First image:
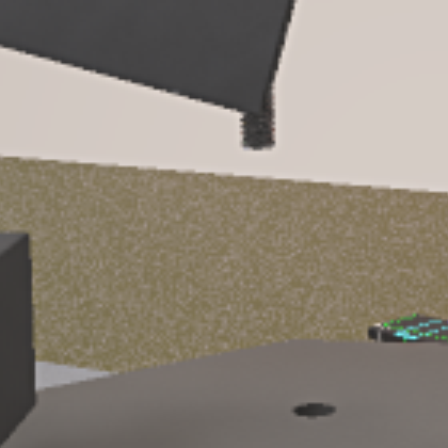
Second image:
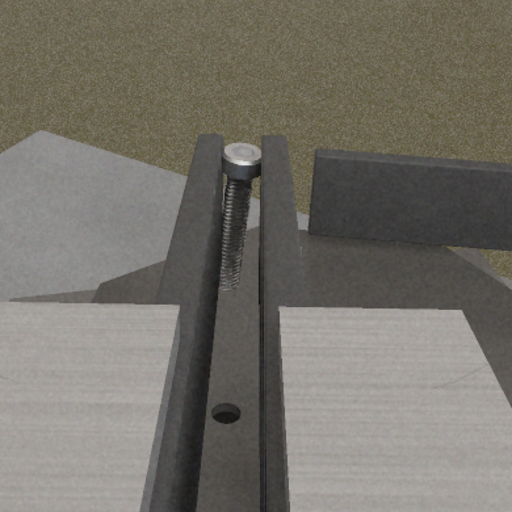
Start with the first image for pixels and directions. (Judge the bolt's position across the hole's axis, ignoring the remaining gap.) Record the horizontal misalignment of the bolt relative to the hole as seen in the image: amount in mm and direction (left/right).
5.9 mm left

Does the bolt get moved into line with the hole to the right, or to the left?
right

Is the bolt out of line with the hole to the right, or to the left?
left

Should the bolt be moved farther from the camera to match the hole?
No

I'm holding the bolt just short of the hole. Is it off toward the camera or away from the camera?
It's off away from the camera.

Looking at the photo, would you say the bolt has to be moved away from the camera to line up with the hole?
No
